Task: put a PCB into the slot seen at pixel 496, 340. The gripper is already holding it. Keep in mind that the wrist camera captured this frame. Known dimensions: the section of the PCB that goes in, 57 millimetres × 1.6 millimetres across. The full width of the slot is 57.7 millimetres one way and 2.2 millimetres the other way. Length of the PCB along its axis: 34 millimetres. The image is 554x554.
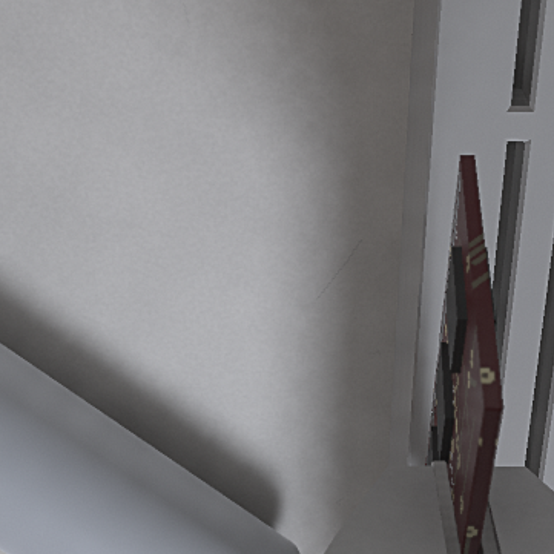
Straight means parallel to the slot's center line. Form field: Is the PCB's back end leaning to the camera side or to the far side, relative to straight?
The back end leans 10° to the far side.
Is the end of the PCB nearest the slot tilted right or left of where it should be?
right
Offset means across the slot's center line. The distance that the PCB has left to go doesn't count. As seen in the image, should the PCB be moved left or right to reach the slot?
Right
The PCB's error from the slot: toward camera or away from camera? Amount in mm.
Toward camera, 6 mm.
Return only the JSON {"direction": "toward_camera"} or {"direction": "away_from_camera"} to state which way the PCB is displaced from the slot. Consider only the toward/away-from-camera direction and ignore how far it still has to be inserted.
{"direction": "toward_camera"}
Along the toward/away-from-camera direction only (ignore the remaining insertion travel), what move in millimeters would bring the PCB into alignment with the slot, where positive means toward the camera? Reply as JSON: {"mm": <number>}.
{"mm": -6}
